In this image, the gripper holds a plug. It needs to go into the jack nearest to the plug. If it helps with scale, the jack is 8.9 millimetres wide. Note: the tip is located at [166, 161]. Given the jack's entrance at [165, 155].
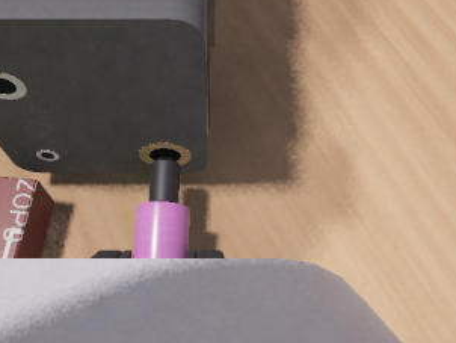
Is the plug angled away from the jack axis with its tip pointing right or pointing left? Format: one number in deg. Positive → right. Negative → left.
1
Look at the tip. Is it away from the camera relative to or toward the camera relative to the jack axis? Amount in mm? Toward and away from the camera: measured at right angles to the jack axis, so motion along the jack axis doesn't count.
away, 1 mm
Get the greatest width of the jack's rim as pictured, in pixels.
32 px
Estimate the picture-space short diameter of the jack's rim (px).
15 px
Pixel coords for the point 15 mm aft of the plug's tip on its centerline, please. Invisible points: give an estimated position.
[163, 212]
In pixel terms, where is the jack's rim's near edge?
[165, 148]
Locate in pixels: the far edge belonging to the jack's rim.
[164, 162]
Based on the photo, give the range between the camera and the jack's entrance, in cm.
13.8 cm
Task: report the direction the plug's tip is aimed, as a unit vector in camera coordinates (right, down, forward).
[0.02, -0.95, 0.32]
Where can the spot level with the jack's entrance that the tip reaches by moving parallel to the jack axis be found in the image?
[166, 157]
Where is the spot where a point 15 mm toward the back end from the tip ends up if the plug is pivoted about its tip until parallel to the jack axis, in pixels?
[164, 211]
